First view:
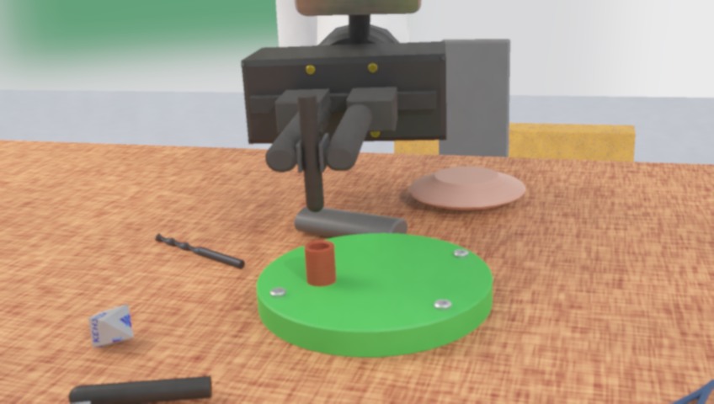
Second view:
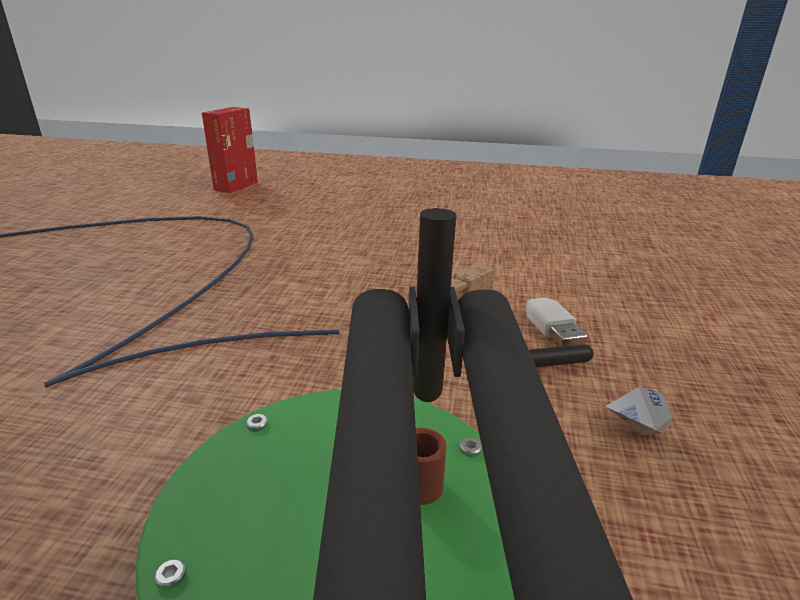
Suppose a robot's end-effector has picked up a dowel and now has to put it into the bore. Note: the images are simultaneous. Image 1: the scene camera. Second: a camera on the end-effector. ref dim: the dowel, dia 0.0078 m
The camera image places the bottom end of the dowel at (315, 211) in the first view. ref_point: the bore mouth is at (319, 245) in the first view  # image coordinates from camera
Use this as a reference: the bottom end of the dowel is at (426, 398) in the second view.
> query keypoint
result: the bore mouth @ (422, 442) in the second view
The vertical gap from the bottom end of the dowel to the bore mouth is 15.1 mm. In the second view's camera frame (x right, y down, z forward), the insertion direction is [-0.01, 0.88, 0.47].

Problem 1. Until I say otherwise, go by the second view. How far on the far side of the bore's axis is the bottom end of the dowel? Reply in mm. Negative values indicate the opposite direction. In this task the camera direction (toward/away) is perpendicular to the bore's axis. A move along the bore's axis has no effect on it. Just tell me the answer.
+0.1

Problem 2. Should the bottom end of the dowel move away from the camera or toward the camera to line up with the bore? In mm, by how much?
toward, 0.1 mm

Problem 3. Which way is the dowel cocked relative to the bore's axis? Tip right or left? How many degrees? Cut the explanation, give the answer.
left, 1 degree

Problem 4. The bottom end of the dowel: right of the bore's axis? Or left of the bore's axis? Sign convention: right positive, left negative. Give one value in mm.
+0.5
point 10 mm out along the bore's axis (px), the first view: (317, 223)
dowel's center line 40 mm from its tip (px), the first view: (308, 118)
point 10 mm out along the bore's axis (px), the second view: (424, 414)
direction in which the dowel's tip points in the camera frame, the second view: [-0.02, 0.88, 0.47]
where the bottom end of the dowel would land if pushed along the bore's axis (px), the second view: (424, 442)
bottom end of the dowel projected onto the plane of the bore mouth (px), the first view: (318, 245)

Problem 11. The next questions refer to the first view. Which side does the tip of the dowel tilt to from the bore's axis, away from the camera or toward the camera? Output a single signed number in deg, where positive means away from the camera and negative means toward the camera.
0

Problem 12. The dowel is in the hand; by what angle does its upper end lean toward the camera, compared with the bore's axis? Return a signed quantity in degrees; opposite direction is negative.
0
